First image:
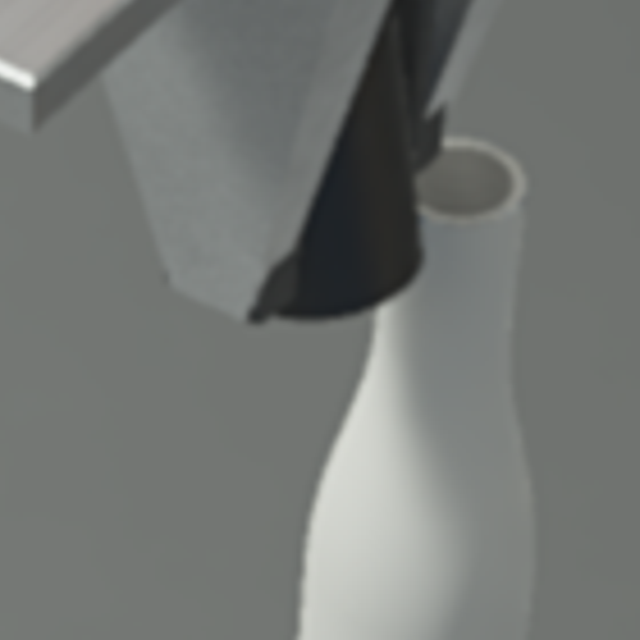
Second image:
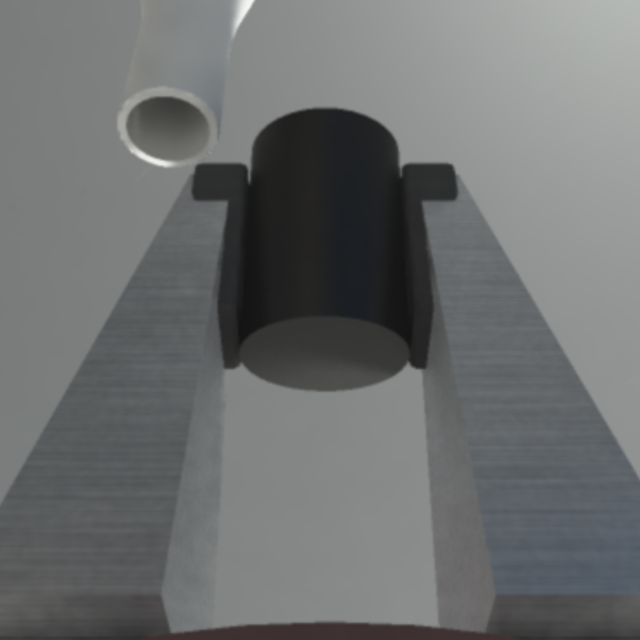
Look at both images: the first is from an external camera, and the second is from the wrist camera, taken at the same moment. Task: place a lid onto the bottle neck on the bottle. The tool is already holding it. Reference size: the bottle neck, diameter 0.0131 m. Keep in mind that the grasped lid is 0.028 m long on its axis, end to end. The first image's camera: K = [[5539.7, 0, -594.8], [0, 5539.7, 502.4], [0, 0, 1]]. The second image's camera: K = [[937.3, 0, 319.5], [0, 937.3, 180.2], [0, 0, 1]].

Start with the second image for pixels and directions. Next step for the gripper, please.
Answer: Swing the lid's tail end 12° to the near side, pivoting on its leading end. Shift the lid 20.3 mm left. Then push it straight on.
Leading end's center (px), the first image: (325, 266)
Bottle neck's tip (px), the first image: (458, 180)
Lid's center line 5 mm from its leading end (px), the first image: (319, 223)
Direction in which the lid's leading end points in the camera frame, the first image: [0.20, 0.79, 0.58]
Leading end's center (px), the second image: (325, 153)
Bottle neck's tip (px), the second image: (168, 129)
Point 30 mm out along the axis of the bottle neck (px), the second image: (133, 311)
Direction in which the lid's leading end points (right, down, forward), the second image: [0.01, -0.81, 0.59]
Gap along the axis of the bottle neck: 2.0 mm
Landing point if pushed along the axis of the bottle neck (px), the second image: (325, 143)
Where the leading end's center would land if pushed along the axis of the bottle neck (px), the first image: (324, 282)
